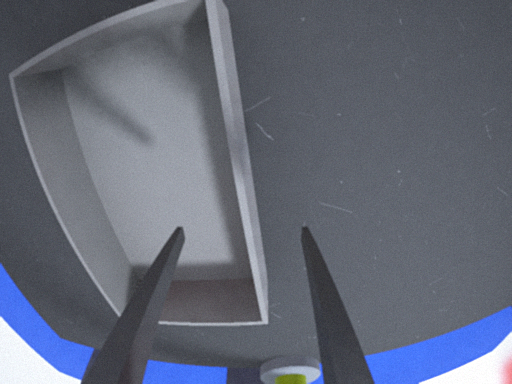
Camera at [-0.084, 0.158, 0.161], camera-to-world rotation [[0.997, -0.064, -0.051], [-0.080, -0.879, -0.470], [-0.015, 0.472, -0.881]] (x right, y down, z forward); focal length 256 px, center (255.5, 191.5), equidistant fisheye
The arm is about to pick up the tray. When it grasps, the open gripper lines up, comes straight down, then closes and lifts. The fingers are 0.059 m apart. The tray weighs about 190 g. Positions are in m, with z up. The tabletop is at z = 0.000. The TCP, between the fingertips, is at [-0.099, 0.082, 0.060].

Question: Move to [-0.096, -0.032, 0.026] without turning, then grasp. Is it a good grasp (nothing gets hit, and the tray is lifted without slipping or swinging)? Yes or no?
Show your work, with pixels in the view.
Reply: Open fingertips: [228, 310] and [295, 310]
Their height above the table: 0.026 m
Way in: clear.
Between the pads: nothing. They close 0.009 m to the side of it.
Answer: No

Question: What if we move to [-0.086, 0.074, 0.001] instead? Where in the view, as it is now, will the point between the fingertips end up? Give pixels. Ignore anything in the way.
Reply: [266, 189]

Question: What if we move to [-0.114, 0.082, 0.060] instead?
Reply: [211, 233]

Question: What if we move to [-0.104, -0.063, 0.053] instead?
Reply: [254, 353]

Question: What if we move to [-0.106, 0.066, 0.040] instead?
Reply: [234, 234]

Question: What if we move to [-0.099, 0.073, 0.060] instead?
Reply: [243, 246]

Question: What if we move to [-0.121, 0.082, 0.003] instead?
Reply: [214, 184]

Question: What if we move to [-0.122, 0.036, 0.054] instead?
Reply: [214, 286]
